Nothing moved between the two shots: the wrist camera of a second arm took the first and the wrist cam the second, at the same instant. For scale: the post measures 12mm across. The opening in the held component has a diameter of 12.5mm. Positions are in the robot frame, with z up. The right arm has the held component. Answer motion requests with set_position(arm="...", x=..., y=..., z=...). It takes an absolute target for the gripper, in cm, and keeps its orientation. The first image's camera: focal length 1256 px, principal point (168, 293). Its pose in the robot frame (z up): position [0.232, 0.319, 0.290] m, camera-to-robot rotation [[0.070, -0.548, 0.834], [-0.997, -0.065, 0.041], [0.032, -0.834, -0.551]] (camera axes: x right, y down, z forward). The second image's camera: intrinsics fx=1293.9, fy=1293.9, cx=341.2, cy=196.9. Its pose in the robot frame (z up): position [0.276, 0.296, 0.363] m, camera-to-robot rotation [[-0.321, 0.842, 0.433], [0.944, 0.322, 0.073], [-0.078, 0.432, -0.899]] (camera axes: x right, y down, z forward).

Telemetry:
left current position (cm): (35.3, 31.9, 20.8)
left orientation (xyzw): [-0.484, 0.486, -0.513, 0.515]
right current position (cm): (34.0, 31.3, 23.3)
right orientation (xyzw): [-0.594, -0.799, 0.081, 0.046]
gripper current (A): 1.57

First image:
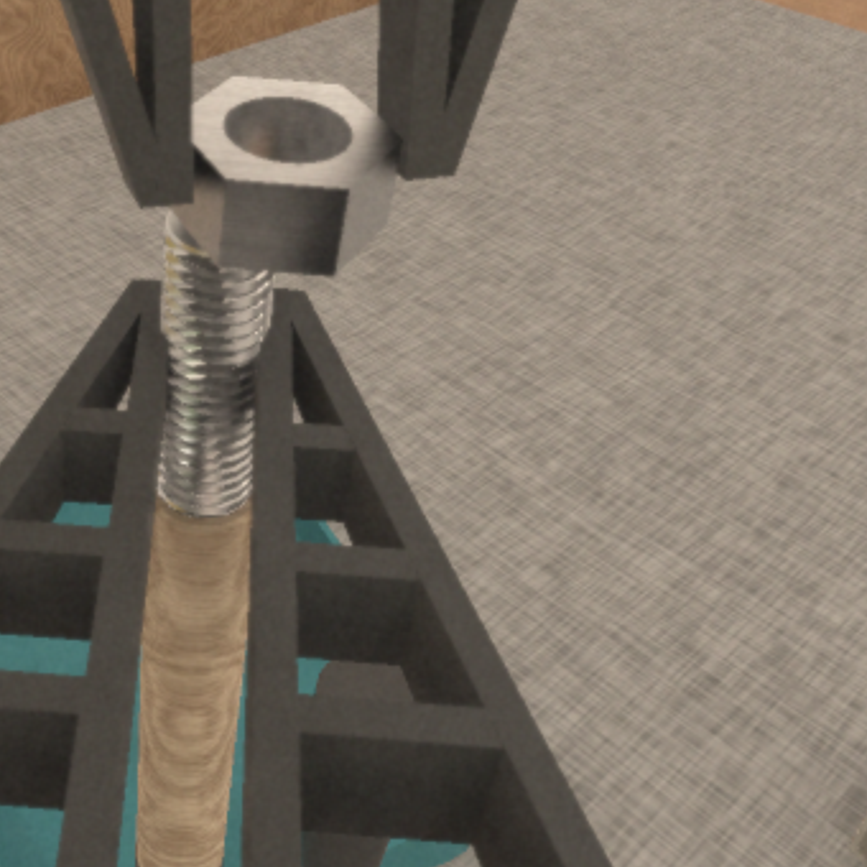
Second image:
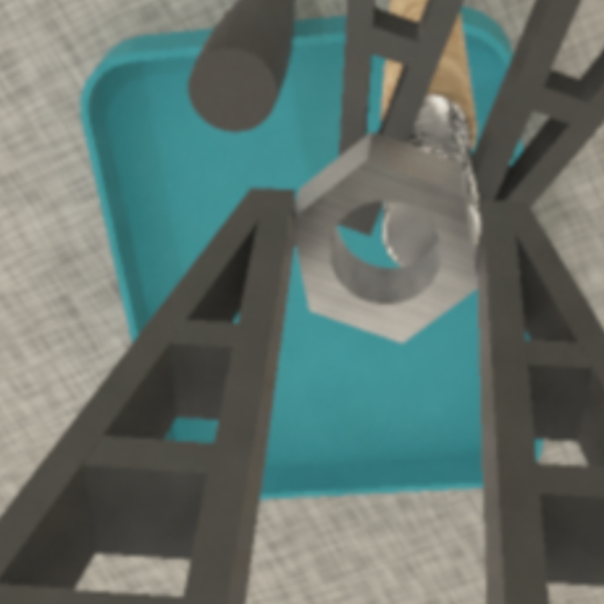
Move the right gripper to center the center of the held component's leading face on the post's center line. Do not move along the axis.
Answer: set_position(arm="right", x=34.0, y=31.8, z=23.3)
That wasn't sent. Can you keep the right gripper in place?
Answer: set_position(arm="right", x=34.0, y=31.3, z=23.3)
